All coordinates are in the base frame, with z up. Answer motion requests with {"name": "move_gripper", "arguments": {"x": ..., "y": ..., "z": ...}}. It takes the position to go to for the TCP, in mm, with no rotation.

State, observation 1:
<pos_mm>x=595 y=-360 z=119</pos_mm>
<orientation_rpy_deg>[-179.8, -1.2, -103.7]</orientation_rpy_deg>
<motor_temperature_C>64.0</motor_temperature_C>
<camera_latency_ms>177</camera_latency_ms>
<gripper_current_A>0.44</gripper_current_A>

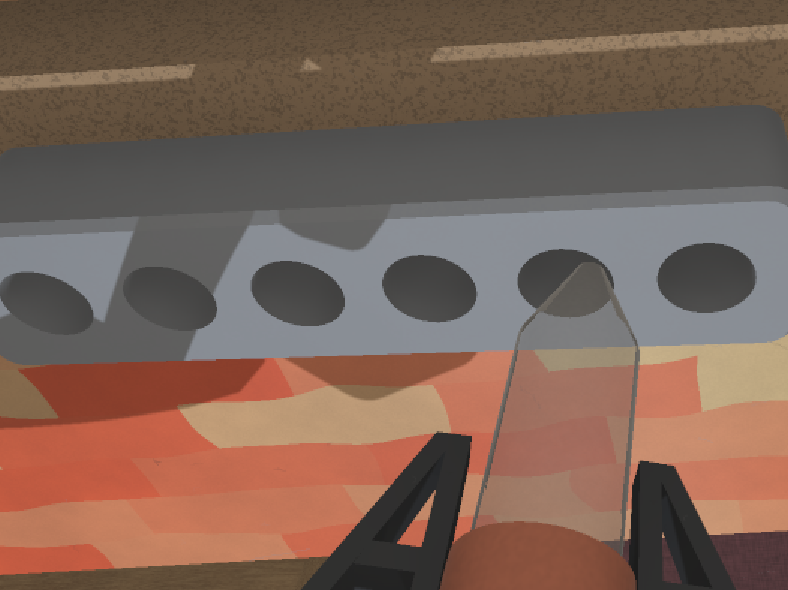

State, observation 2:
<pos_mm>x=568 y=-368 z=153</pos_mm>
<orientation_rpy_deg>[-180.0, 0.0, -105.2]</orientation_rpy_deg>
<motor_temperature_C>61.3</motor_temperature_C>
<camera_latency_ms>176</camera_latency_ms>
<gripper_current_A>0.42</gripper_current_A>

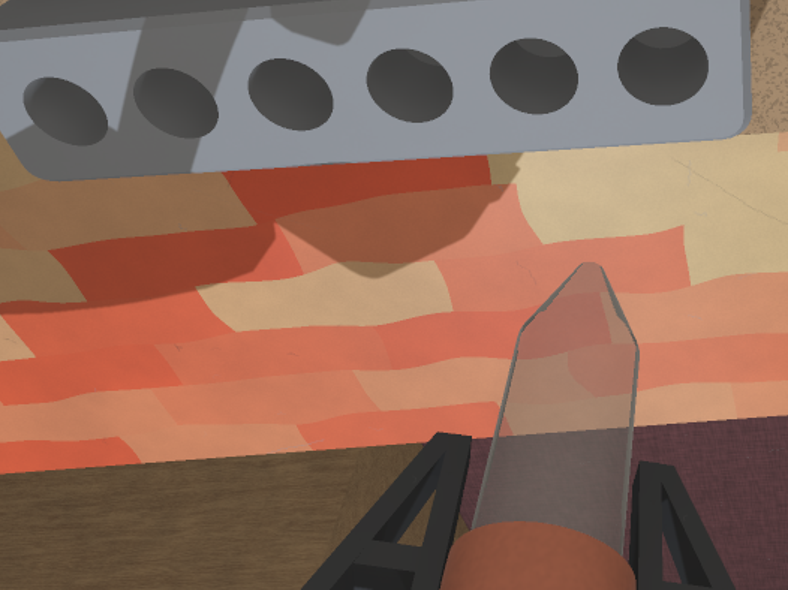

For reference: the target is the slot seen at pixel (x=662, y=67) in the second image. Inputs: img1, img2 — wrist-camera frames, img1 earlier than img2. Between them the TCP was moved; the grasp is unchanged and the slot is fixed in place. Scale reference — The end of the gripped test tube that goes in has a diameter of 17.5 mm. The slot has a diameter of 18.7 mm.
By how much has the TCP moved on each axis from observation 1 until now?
x=-27 y=-8 z=34
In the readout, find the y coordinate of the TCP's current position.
-368
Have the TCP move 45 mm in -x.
{"name": "move_gripper", "arguments": {"x": 523, "y": -368, "z": 153}}
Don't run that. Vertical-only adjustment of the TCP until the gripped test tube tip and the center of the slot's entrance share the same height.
{"name": "move_gripper", "arguments": {"x": 568, "y": -368, "z": 98}}
